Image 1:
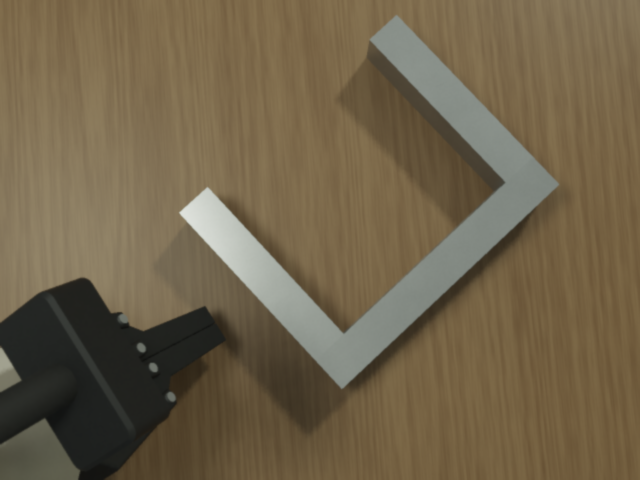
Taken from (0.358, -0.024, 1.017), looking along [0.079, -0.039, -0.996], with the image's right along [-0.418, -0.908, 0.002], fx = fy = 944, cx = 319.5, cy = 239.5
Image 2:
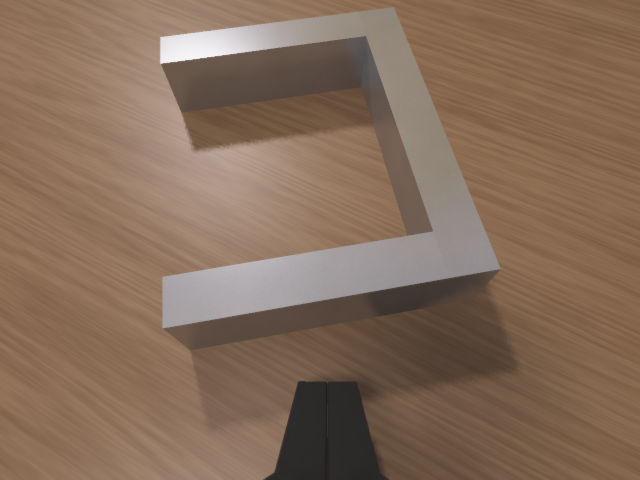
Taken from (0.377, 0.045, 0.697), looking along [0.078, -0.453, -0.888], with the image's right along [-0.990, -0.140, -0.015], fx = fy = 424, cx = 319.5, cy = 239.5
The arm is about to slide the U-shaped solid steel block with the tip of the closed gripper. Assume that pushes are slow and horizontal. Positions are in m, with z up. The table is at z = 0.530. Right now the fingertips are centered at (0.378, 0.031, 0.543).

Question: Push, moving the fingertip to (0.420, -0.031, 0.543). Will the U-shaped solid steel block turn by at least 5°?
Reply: Yes

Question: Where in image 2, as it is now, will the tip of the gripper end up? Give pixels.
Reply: (247, 236)

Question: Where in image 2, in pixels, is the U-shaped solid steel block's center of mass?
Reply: (338, 152)
